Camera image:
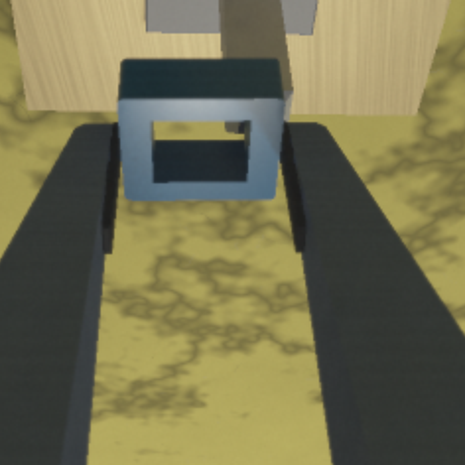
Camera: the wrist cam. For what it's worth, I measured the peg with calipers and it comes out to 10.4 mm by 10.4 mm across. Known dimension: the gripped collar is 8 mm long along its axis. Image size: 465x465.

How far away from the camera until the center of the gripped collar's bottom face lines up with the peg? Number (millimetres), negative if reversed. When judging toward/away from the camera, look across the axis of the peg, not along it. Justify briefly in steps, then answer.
Leading end at (199, 110), peg at (259, 121)
Gap along the axis ≈ 1.1 mm
Pushed straight on, it lands at (199, 105)
Its miss has a component of 19.1 px closer to the camera
Scale that way ≈ 4.12 px/mm
Offset = 19.1 / 4.12 = 4.6 mm
So: +4.6
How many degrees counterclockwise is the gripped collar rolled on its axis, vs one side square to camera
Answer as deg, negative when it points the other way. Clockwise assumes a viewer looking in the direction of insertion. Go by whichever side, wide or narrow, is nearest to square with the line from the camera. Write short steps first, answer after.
Across its leading end, its midline runs from (124, 110) to (275, 109)
Square to the camera, that would run from (124, 111) to (275, 108)
So it's rolled about 1° clockwise
So: -1
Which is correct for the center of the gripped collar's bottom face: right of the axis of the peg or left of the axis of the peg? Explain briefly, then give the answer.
Leading end at (199, 110), peg at (259, 121)
Gap along the axis ≈ 1.1 mm
Pushed straight on, it lands at (199, 105)
Its miss has a component of 59.0 px left
Scale that way ≈ 6.21 px/mm
Offset = 59.0 / 6.21 = 9.5 mm
So: left
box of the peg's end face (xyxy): [238, 107, 281, 134]
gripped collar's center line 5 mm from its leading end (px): (200, 135)
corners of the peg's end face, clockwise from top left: (240, 107), (281, 108), (277, 134), (238, 134)
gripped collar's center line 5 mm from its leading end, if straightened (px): (200, 135)
